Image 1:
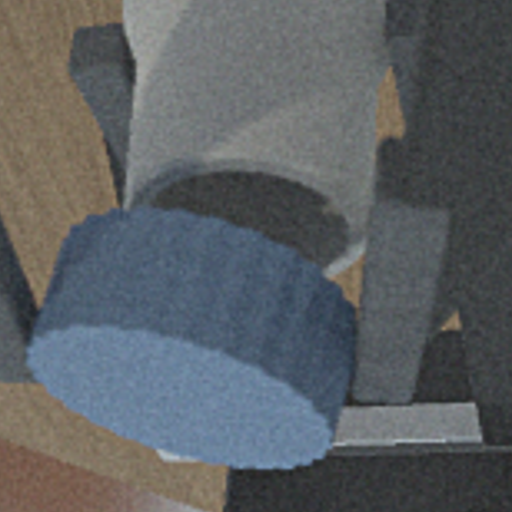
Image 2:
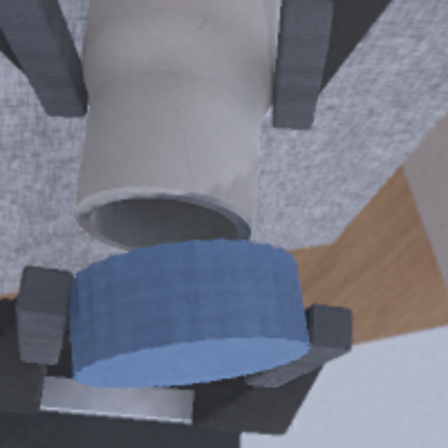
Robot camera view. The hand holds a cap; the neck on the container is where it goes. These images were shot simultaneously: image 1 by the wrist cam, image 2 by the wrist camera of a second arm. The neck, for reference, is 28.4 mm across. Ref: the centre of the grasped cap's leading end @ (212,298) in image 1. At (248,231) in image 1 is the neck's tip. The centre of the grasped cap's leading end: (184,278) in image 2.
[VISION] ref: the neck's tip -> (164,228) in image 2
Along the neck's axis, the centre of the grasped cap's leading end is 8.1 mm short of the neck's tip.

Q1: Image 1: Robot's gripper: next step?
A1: Swing the cap's rear end 11° to the right, pivoting on its leading end. Move the cap 3.5 mm to the right and 1.5 mm nearer to the camera. Then push it straight on.
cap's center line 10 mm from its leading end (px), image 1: (189,376)
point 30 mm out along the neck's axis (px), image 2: (145,421)
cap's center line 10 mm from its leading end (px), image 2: (191,341)
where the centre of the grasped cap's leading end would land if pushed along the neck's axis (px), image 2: (189,229)
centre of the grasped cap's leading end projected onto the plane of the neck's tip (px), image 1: (216,235)
